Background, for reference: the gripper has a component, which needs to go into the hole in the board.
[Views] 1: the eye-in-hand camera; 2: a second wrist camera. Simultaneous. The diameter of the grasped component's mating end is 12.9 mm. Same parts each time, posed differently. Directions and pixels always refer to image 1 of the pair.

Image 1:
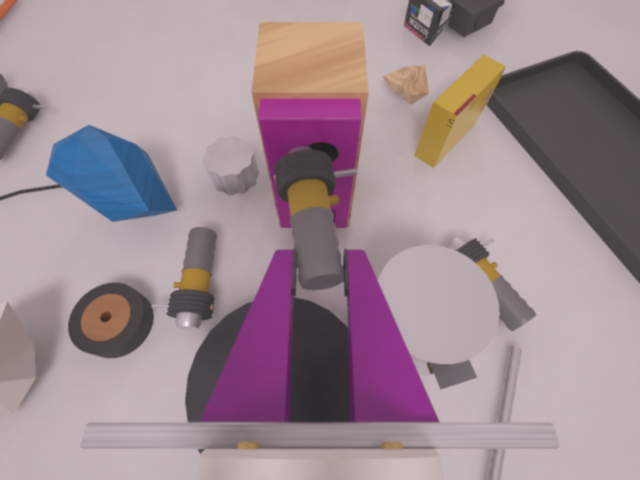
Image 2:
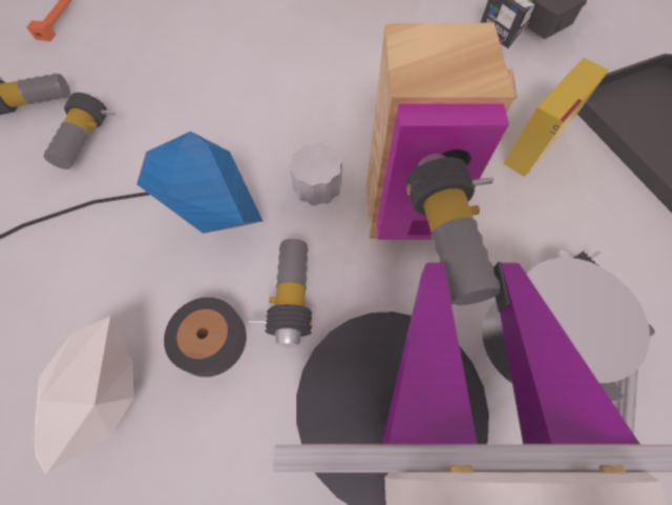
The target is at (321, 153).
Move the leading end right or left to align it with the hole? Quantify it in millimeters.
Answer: 8.3 mm right
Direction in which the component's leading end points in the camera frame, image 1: [-0.16, -0.89, 0.43]

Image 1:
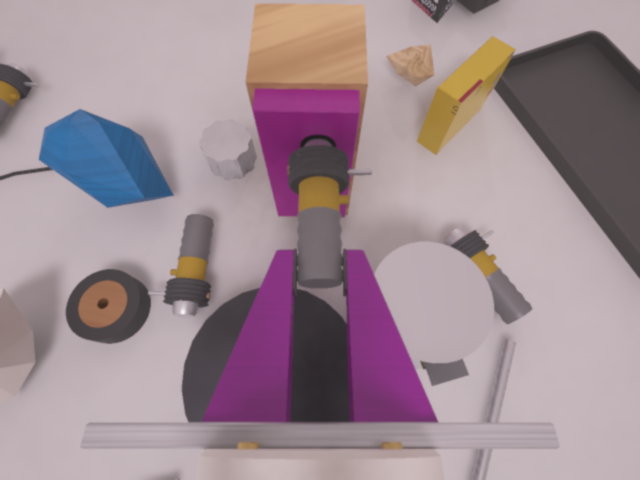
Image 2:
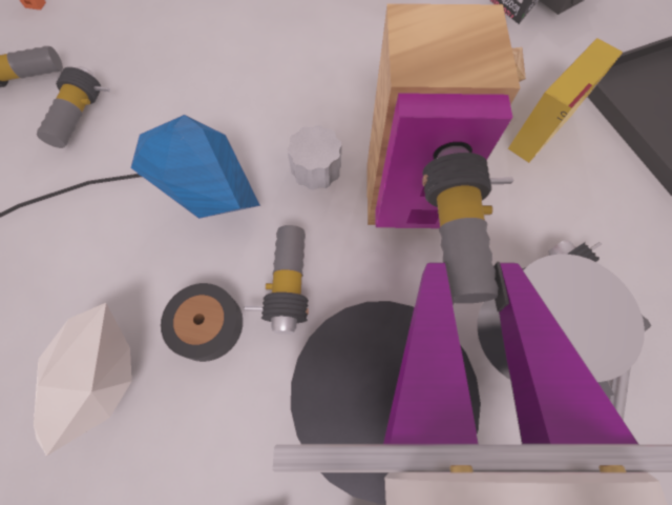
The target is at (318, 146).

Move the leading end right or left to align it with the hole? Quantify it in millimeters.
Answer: 0.0 mm
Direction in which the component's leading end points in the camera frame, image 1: [-0.01, -0.94, 0.35]

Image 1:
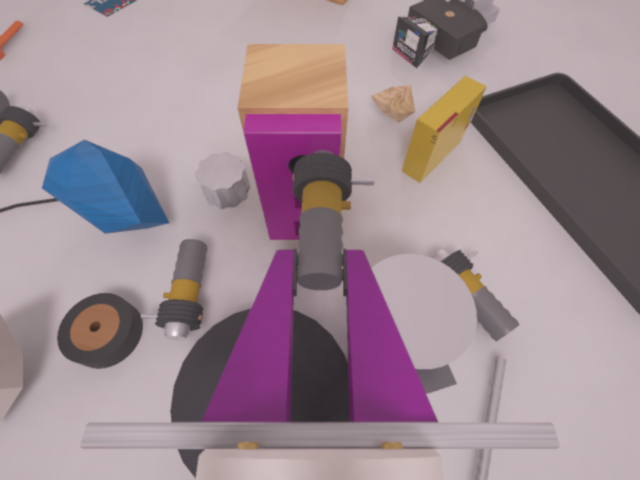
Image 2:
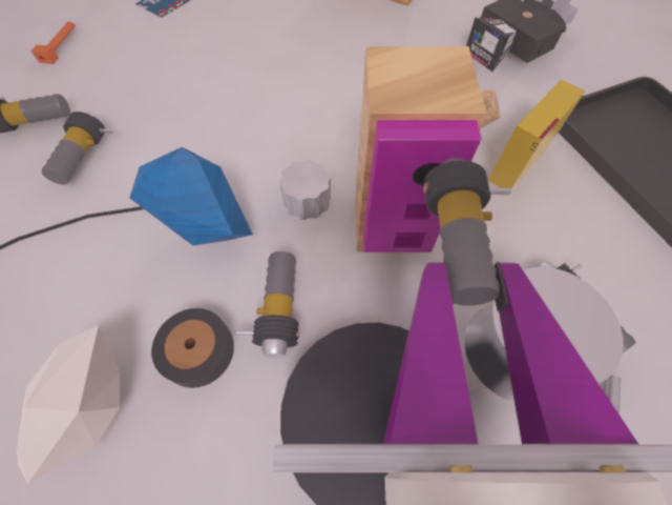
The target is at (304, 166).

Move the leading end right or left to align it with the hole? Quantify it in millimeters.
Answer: 7.8 mm left
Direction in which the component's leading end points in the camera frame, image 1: [0.03, -0.86, 0.50]

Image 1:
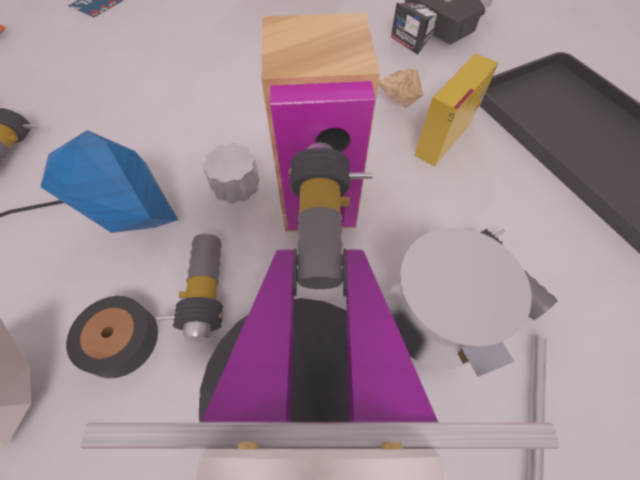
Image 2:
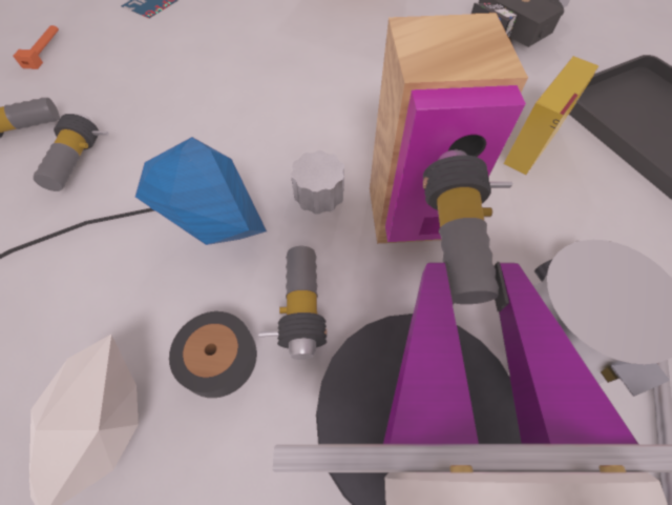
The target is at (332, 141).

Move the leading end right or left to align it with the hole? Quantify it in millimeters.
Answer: 5.6 mm right
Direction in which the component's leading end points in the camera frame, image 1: [0.00, -0.91, 0.41]

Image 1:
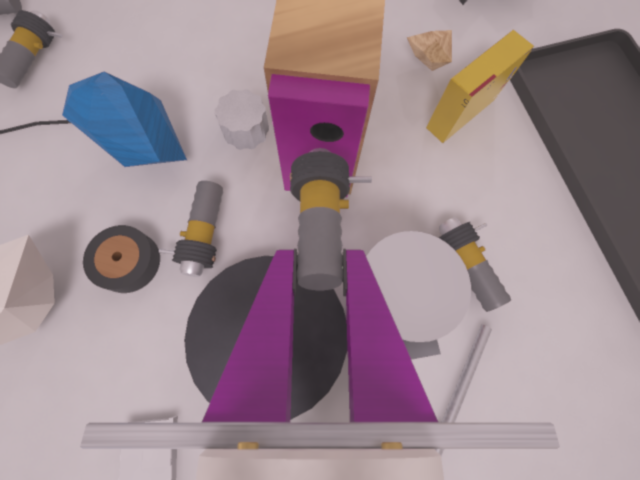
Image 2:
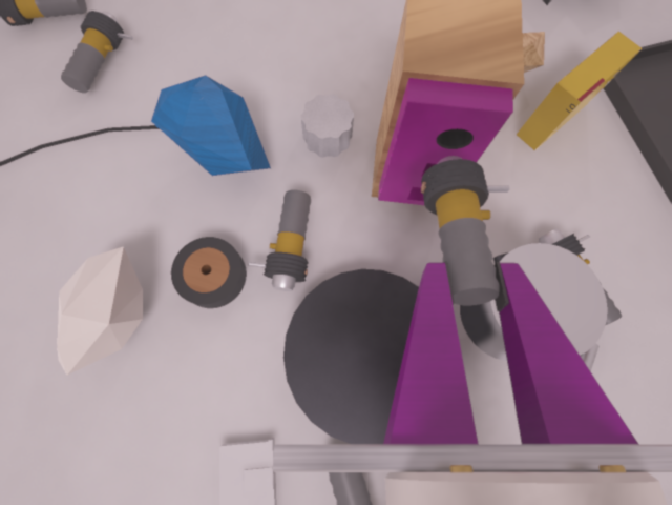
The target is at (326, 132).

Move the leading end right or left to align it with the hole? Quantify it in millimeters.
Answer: 1.6 mm right
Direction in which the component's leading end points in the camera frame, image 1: [0.00, -0.88, 0.48]
